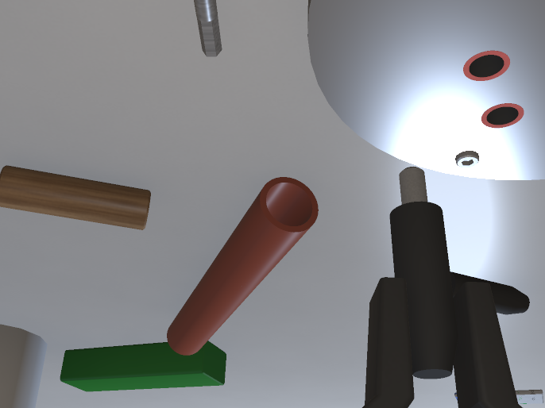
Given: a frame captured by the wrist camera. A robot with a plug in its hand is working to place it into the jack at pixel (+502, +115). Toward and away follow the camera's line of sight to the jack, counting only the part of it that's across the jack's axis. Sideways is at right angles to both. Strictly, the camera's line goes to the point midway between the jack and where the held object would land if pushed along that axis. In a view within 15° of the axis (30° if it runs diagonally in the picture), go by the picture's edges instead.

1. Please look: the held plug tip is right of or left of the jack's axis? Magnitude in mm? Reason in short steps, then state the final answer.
Tip at (411, 171), jack at (502, 115)
Gap along the axis ≈ 7.1 mm
Pushed straight in, it lands at (409, 144)
Its miss has a component of 95.6 px left
Scale that way ≈ 4.86 px/mm
Offset = 95.6 / 4.86 = 19.7 mm
=> 19.7 mm left
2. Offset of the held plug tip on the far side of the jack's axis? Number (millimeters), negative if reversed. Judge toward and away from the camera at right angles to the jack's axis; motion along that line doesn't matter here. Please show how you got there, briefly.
Tip at (411, 171), jack at (502, 115)
Gap along the axis ≈ 7.1 mm
Pushed straight in, it lands at (409, 144)
Its miss has a component of 14.4 px farther from the camera
Scale that way ≈ 2.66 px/mm
Offset = 14.4 / 2.66 = 5.4 mm
=> 5.4
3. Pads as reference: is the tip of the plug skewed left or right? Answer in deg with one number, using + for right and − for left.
-1
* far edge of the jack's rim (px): (502, 124)
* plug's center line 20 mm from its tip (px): (419, 251)
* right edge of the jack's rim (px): (518, 113)
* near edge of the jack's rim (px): (502, 106)
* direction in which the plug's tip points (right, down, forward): [0.04, -0.89, 0.45]
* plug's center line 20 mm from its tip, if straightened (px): (417, 251)
